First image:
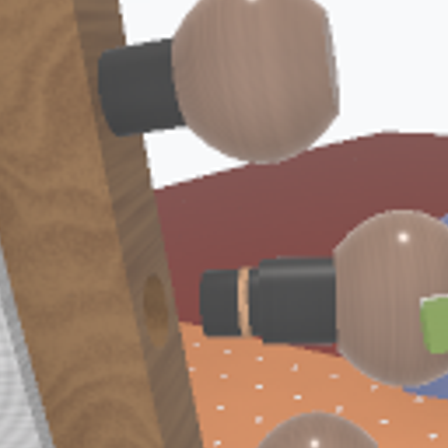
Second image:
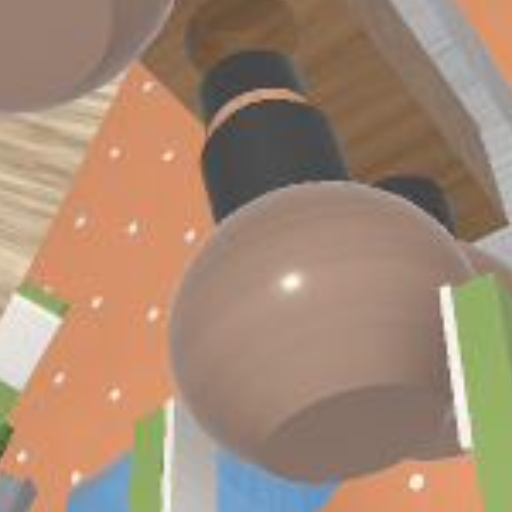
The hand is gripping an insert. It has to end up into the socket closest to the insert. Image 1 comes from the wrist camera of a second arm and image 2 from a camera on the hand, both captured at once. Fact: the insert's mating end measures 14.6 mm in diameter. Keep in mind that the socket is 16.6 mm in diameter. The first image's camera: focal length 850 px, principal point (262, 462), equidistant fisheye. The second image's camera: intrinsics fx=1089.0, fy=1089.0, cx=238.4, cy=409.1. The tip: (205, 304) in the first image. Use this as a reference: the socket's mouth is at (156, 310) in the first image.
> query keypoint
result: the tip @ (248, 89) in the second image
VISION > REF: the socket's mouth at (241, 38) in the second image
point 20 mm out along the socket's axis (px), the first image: (246, 301)
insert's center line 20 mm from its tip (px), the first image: (299, 300)
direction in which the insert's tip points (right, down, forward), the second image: [-0.21, -0.84, 0.51]
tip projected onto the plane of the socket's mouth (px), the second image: (240, 37)
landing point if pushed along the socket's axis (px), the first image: (156, 309)
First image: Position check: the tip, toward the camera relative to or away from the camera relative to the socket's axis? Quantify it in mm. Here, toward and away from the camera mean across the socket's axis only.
toward, 0.1 mm
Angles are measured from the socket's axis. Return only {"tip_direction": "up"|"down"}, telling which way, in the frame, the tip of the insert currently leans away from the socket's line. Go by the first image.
{"tip_direction": "up"}
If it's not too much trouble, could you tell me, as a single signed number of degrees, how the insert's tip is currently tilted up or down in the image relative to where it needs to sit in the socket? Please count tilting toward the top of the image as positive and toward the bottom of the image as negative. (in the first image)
+3°
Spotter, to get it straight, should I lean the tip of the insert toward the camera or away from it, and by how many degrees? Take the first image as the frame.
Away from the camera, 5°
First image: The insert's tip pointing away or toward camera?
toward
